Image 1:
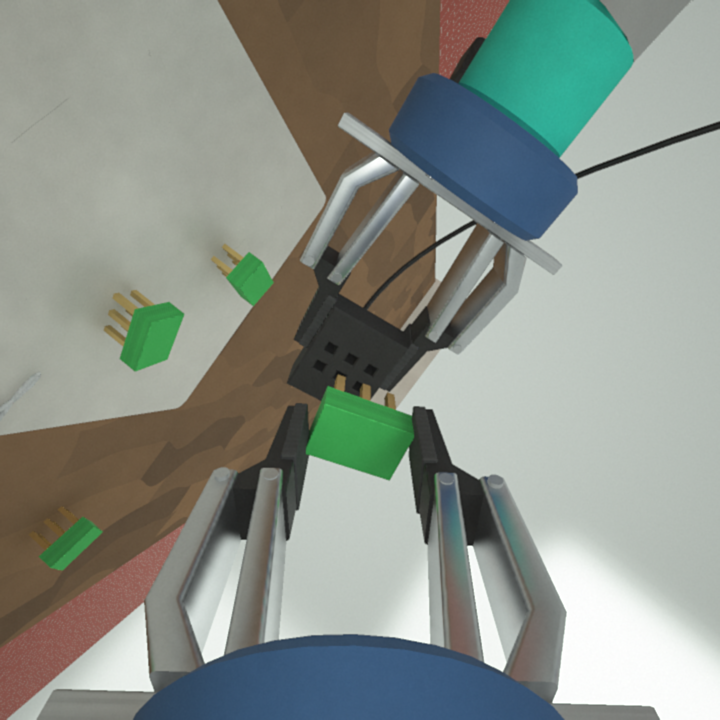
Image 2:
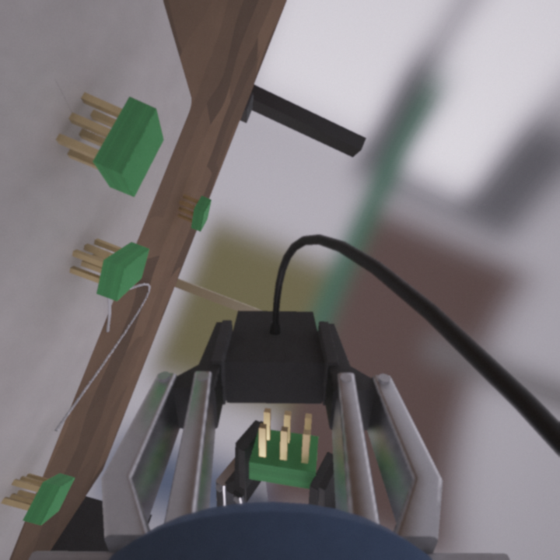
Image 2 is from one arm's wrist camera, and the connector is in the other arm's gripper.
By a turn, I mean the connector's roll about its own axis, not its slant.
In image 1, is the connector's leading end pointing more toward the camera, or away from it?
Away
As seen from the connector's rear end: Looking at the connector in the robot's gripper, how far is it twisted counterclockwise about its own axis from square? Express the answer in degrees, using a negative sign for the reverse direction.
-21
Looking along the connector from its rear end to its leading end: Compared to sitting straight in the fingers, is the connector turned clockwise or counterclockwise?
Clockwise
